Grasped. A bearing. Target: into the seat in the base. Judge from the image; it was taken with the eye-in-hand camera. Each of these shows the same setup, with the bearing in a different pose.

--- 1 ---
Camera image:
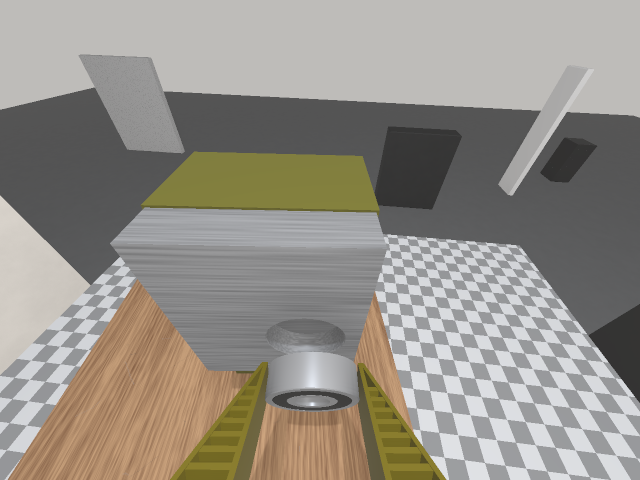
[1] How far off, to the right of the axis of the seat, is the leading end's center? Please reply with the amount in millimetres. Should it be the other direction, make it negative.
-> +3.7
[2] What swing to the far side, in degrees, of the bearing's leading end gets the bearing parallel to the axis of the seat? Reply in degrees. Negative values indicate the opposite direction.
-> +2
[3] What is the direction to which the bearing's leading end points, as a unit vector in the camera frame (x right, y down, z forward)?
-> [0.00, -0.70, 0.72]

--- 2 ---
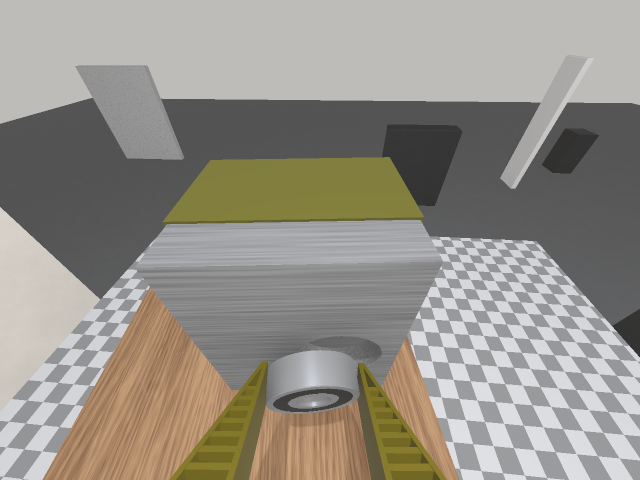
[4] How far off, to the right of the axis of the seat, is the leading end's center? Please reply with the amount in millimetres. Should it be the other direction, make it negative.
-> -11.8
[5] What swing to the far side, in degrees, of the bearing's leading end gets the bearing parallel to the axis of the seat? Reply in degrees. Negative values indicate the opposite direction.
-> +1
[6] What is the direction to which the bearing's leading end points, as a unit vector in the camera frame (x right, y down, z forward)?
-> [-0.09, -0.68, 0.73]

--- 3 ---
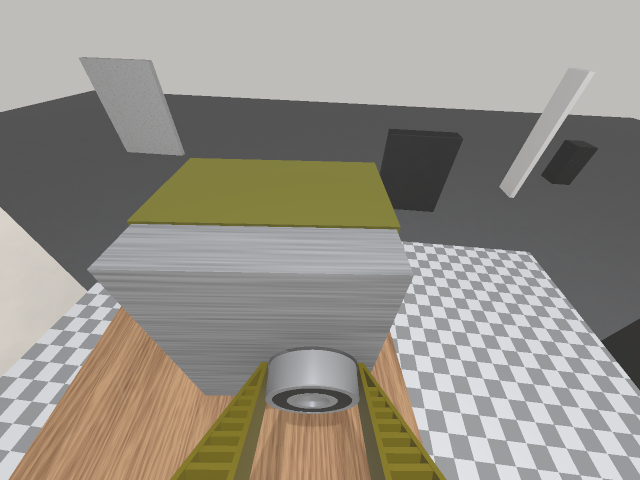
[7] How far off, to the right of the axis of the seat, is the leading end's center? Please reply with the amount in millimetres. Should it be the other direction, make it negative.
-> 0.0
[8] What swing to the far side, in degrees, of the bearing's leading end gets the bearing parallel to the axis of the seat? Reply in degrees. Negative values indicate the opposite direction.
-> 0
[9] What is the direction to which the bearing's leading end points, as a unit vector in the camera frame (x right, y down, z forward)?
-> [0.00, -0.66, 0.75]

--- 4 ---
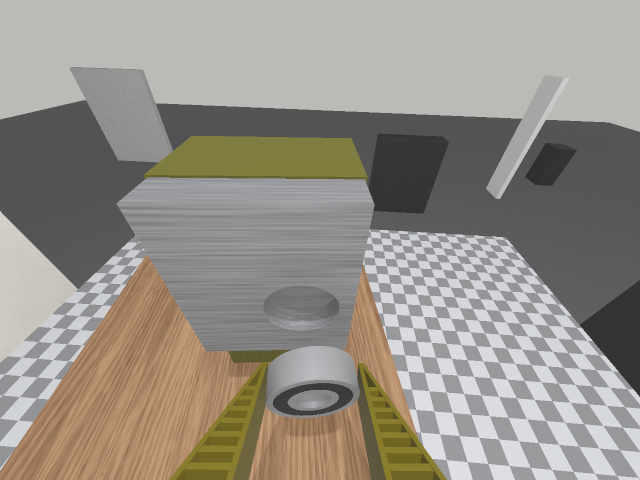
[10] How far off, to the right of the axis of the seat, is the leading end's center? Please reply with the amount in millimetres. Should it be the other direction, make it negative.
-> +4.8
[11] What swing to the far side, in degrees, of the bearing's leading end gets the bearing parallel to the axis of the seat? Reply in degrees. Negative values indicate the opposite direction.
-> -3
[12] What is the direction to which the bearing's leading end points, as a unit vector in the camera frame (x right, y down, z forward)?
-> [-0.10, -0.60, 0.80]

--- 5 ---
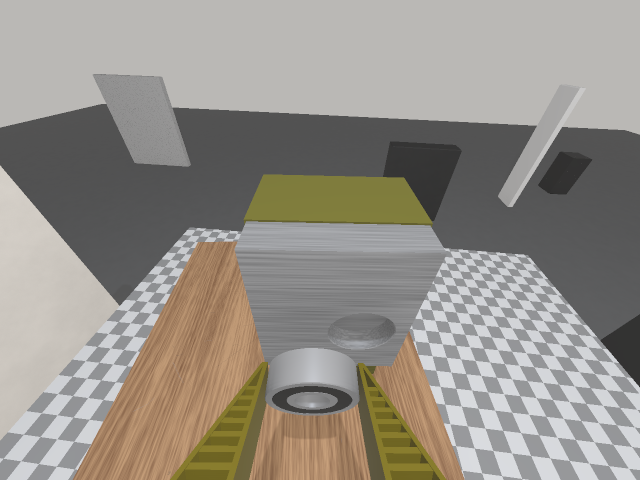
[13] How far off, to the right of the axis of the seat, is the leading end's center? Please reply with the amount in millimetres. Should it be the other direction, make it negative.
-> -23.9
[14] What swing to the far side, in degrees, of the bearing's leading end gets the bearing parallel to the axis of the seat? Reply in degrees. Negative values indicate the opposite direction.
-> 0
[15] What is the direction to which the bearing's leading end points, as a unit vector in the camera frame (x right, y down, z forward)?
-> [0.00, -0.63, 0.77]

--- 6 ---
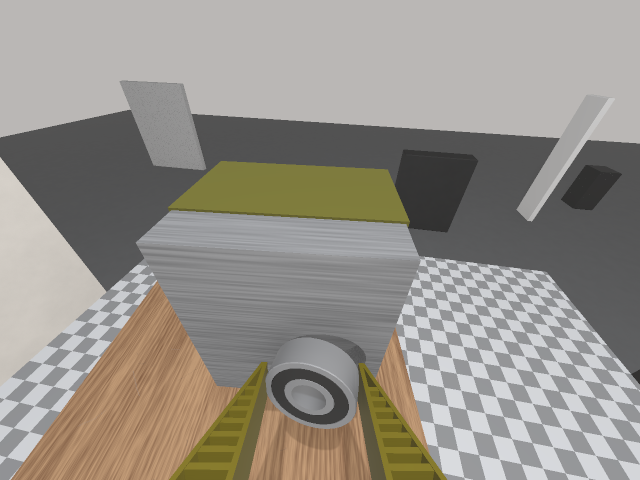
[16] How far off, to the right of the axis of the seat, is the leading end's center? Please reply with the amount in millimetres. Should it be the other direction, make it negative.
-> -2.4
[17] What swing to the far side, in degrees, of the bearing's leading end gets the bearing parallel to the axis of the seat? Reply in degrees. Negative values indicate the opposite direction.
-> -13
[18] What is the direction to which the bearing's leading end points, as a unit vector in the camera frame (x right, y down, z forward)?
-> [0.24, -0.39, 0.89]

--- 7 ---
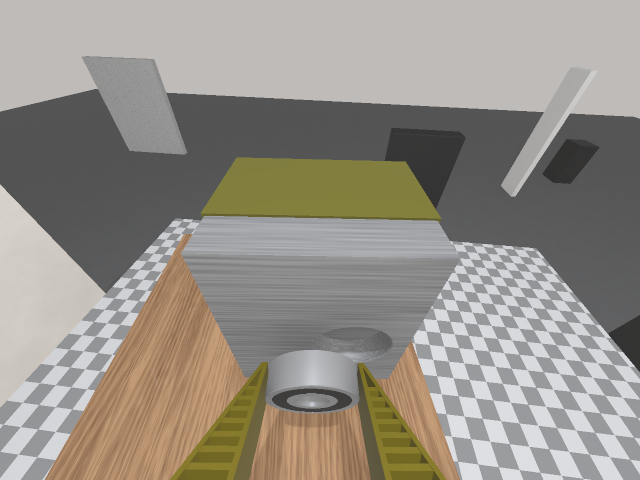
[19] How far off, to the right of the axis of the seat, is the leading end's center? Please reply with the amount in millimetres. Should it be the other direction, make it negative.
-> -17.5
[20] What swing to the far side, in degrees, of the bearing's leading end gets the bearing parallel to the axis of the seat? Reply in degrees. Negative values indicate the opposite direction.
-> 0
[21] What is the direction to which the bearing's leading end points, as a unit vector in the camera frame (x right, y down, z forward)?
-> [0.00, -0.67, 0.75]

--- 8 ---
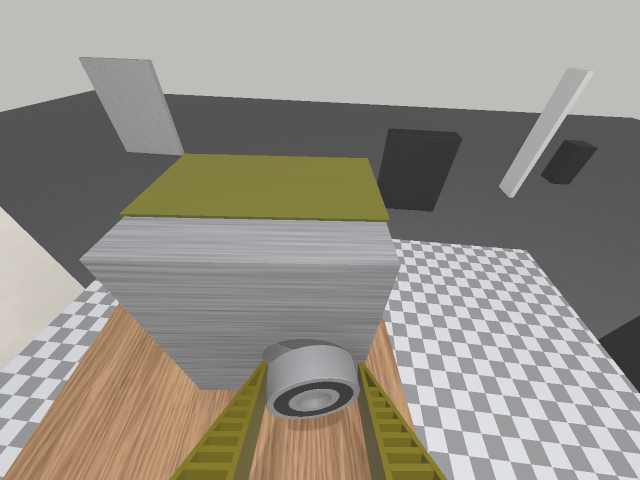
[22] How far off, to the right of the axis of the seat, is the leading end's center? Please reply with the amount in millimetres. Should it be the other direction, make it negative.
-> +2.2
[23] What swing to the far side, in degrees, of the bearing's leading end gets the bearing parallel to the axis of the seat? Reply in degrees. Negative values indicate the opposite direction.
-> -6
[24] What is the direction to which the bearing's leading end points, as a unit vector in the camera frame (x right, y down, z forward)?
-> [-0.14, -0.59, 0.80]
